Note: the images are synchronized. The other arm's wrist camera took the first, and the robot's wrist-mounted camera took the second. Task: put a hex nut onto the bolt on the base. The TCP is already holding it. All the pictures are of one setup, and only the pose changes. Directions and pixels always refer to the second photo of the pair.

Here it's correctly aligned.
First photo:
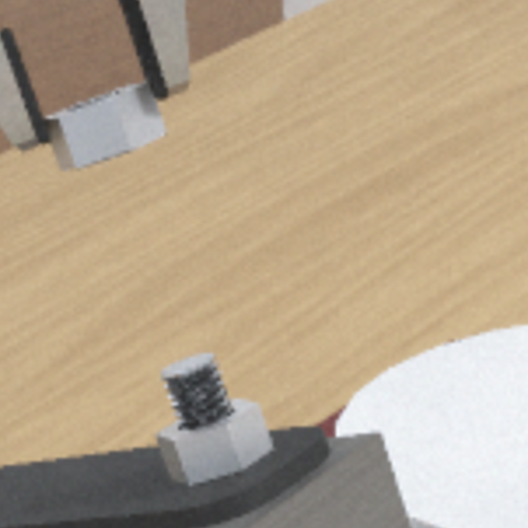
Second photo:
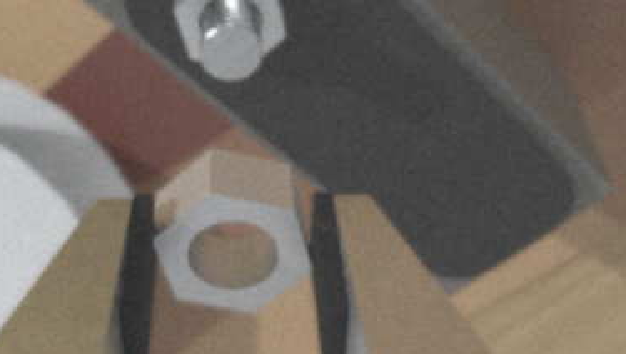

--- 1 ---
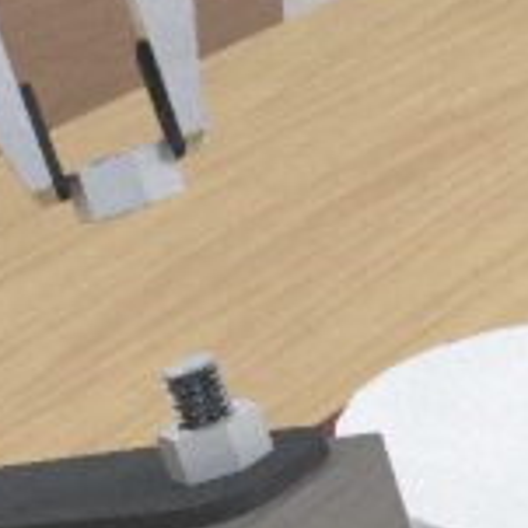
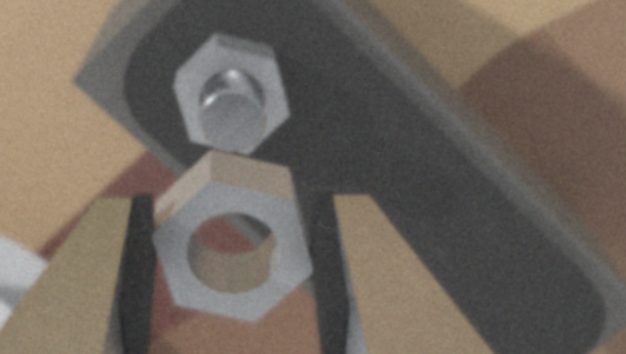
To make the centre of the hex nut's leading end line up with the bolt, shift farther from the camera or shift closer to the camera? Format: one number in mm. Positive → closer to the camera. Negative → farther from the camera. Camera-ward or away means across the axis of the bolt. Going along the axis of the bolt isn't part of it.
2.1
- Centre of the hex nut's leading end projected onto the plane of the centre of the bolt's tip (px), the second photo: (231, 139)
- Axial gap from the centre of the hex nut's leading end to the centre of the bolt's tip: 21.2 mm

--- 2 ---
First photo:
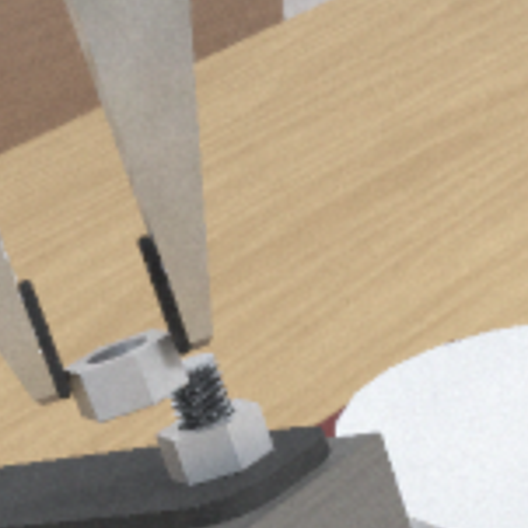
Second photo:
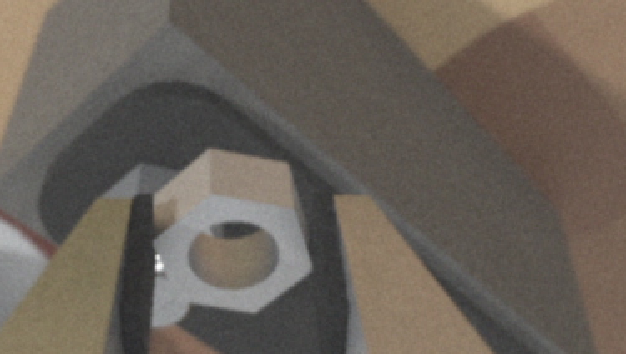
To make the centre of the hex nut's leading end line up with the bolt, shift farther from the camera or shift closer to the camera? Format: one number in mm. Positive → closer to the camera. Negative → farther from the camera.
-13.5
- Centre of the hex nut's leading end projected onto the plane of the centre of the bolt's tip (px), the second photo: (231, 204)
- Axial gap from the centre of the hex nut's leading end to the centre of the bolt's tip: 0.3 mm

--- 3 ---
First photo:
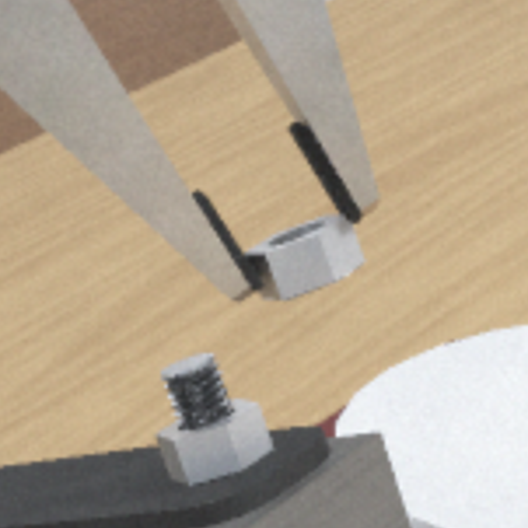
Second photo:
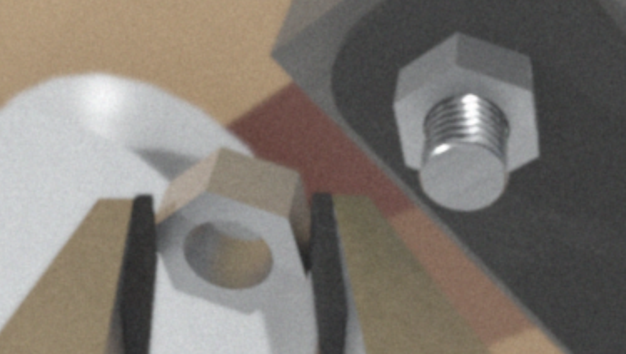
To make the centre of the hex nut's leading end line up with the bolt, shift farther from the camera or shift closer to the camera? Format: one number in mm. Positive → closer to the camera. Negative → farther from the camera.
6.2
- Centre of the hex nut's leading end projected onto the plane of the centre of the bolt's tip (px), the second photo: (251, 184)
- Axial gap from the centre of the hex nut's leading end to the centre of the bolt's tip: 3.5 mm
